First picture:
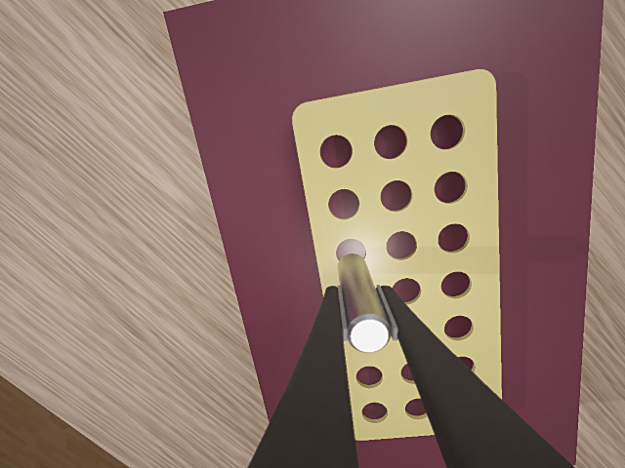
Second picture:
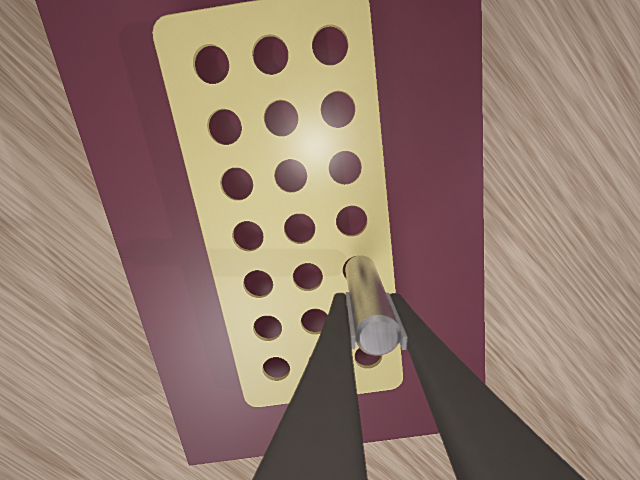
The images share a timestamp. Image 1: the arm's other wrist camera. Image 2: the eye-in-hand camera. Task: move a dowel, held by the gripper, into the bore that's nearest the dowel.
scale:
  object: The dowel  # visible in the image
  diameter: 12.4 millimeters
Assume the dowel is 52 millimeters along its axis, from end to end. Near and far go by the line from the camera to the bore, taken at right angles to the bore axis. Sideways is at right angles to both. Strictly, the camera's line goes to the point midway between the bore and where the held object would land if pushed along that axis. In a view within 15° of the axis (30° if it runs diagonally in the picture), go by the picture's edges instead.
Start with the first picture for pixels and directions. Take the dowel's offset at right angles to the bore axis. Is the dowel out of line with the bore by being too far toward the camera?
No
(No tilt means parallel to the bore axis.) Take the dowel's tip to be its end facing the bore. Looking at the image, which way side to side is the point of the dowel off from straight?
Left
